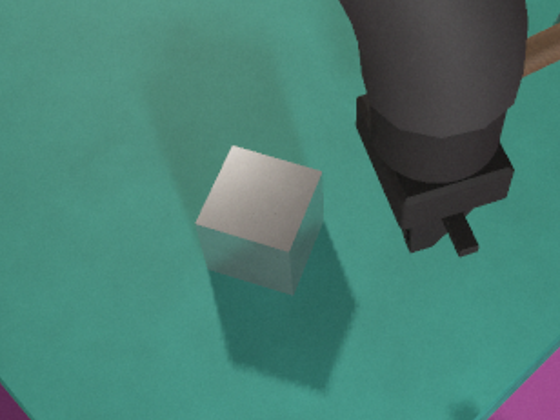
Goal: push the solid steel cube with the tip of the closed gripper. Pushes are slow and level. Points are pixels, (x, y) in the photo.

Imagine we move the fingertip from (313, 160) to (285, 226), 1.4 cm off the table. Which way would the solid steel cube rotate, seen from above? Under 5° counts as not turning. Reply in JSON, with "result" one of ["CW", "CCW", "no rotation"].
{"result": "CW"}
